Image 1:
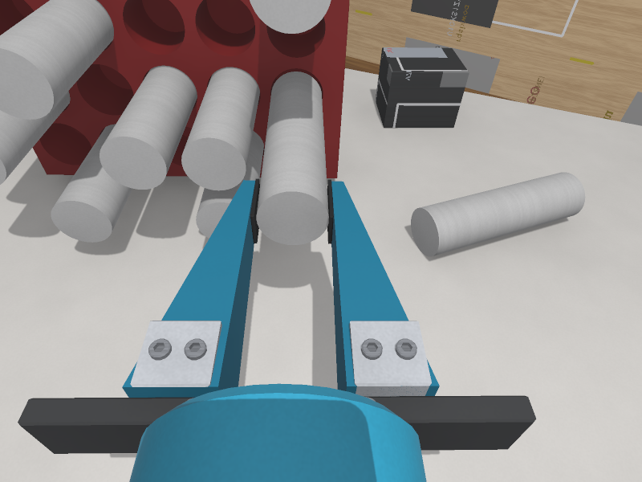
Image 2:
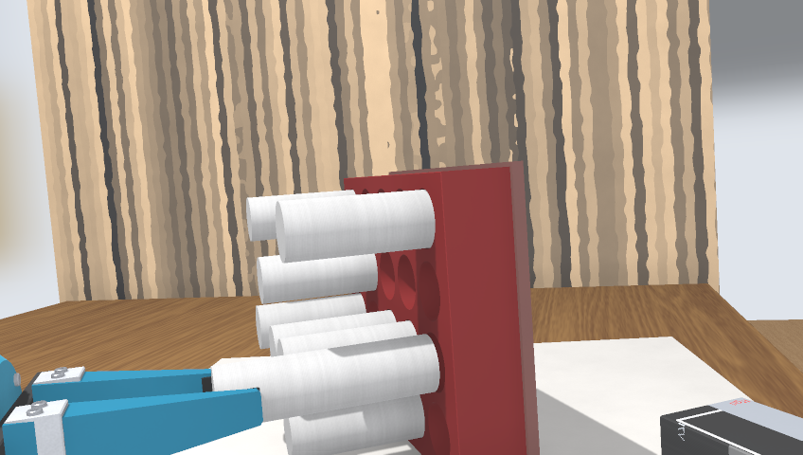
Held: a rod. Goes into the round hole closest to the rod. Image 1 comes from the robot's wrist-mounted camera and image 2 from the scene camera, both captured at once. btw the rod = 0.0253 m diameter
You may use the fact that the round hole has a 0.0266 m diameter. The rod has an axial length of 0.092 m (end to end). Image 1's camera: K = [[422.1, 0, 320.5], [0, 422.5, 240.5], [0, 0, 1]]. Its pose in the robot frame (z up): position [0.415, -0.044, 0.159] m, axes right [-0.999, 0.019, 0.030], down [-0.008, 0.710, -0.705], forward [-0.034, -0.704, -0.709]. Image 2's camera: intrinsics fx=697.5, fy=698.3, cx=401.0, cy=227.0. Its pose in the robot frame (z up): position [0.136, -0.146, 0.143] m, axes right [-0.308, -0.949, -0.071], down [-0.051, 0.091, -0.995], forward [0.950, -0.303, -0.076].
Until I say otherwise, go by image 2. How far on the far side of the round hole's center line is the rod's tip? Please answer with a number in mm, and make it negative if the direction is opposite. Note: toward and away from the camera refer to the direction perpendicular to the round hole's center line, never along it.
0.0
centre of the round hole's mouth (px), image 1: (296, 94)
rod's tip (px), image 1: (296, 96)
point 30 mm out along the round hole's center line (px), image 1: (295, 125)
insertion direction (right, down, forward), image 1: [-0.02, -0.71, 0.70]
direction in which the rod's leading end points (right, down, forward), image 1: [-0.03, -0.71, 0.70]
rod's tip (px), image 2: (428, 362)
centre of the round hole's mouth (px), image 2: (433, 362)
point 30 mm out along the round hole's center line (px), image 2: (368, 372)
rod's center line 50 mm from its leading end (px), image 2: (317, 381)
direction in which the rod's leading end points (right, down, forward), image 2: [0.95, -0.09, 0.31]
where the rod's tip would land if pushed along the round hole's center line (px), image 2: (433, 362)
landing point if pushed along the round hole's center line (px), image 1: (296, 94)
